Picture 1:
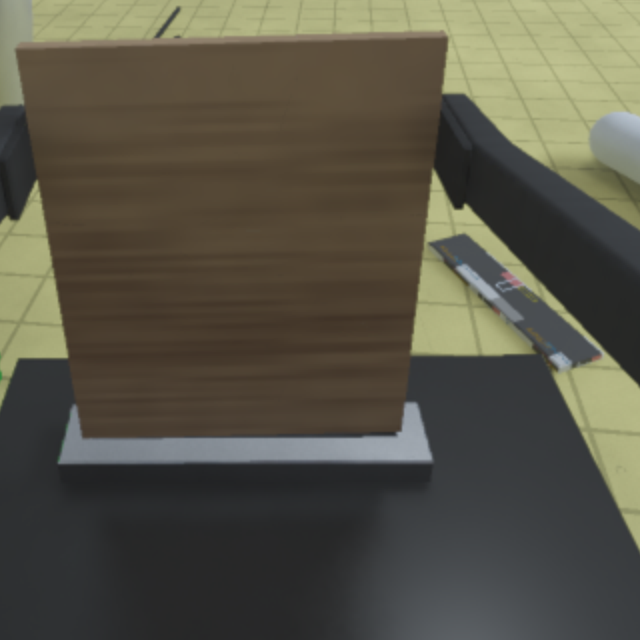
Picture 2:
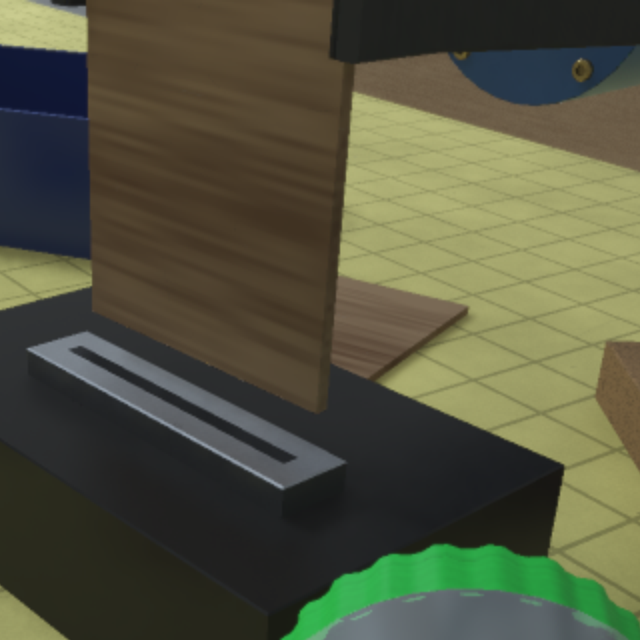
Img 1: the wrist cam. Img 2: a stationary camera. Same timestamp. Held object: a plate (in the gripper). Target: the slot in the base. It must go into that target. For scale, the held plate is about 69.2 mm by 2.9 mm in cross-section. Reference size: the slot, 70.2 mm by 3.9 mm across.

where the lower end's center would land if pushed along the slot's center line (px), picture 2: [198, 391]
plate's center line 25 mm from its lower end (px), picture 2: [202, 241]
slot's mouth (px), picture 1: [243, 431]
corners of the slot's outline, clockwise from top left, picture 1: [94, 425], [394, 423], [398, 437], [91, 438]
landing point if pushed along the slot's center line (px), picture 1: [241, 455]
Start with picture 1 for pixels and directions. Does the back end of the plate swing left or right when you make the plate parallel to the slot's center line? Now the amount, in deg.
0.0°
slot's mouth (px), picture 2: [172, 399]
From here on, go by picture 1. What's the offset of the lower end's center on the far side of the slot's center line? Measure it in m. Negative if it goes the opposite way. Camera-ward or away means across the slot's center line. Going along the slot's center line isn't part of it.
-0.0068
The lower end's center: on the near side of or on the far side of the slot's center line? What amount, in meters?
0.0068 m to the near side
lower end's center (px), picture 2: [199, 356]
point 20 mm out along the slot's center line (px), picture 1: [242, 367]
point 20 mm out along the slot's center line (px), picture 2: [174, 309]
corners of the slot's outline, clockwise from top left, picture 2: [67, 349], [81, 345], [298, 457], [283, 463]
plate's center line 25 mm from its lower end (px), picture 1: [239, 343]
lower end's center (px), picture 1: [241, 430]
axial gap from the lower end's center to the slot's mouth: 0.0080 m
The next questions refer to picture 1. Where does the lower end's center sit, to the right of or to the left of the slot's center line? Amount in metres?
0.0006 m left
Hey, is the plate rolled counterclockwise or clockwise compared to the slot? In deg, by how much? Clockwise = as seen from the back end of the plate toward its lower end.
1.2° counterclockwise
